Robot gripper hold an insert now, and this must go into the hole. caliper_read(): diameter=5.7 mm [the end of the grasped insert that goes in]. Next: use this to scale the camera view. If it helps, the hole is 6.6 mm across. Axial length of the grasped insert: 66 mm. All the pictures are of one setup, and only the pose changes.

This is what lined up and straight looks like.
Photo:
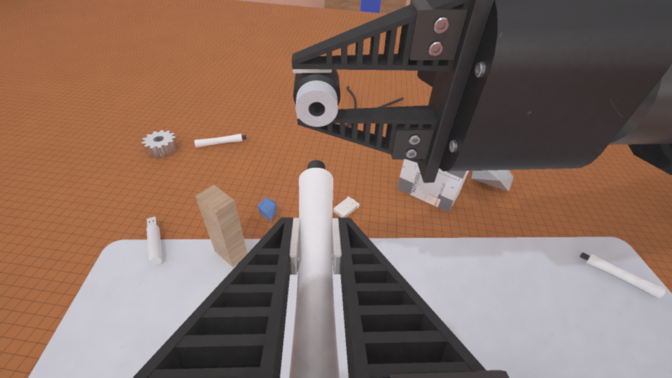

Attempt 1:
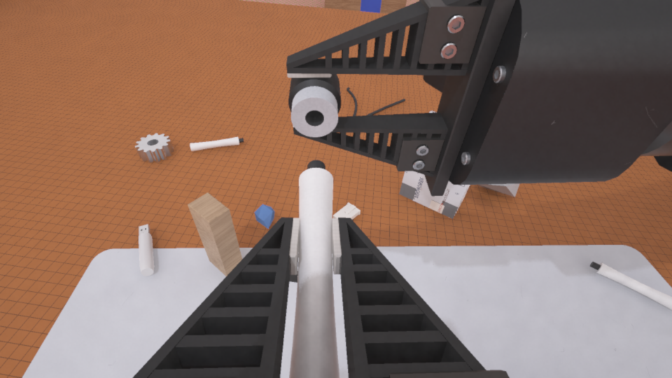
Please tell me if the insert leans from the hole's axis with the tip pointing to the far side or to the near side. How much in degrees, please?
0°
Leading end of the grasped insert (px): (316, 166)
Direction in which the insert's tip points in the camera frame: [-0.04, -0.72, 0.69]
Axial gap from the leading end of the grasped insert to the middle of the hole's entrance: 19 mm

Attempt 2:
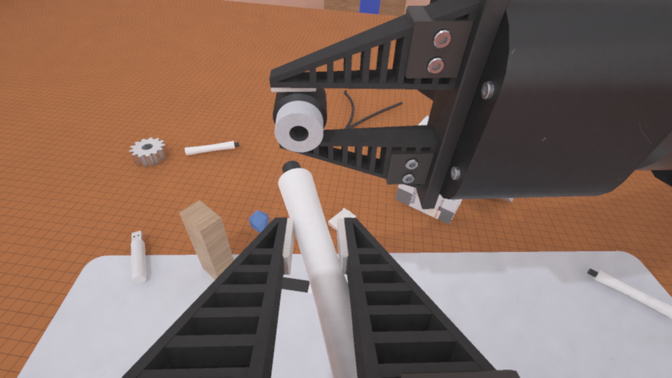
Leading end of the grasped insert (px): (291, 167)
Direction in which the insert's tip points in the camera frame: [-0.30, -0.71, 0.64]
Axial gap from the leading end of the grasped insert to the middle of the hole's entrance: 13 mm
